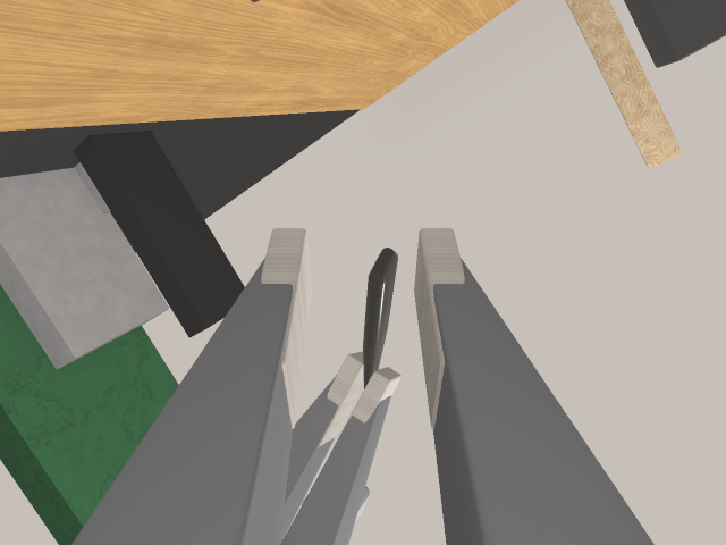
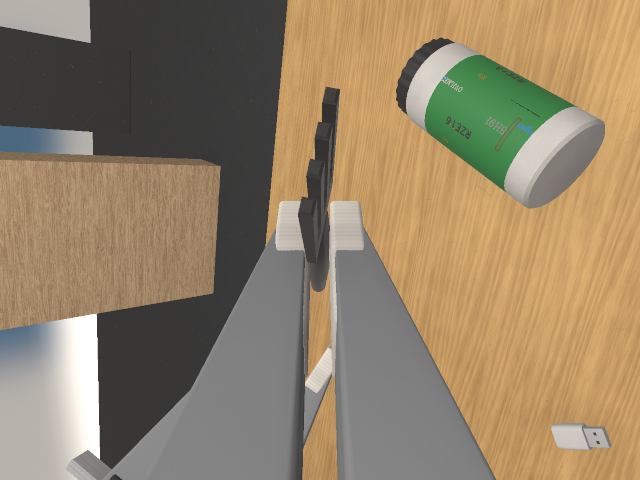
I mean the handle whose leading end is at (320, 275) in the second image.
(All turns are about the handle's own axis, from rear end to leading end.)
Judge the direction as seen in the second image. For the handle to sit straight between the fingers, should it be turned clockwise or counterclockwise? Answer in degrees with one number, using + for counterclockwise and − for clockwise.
11

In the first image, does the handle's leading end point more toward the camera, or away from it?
toward
